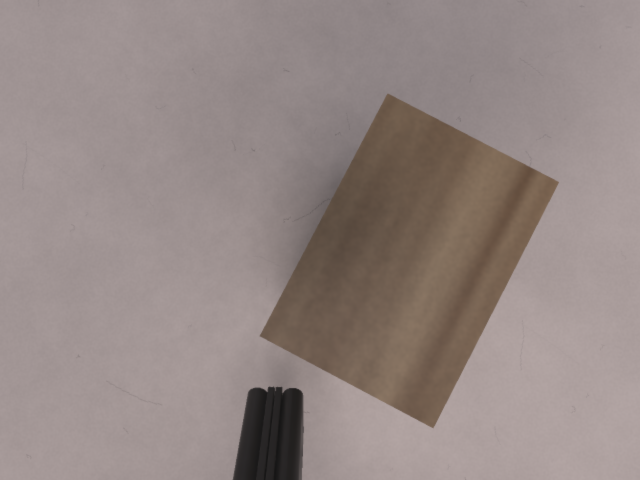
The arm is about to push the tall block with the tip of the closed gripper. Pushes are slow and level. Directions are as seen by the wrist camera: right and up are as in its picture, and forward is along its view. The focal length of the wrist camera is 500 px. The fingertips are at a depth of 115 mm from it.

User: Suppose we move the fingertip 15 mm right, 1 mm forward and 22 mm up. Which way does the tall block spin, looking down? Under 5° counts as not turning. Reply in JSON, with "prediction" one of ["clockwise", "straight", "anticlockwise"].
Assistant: {"prediction": "straight"}
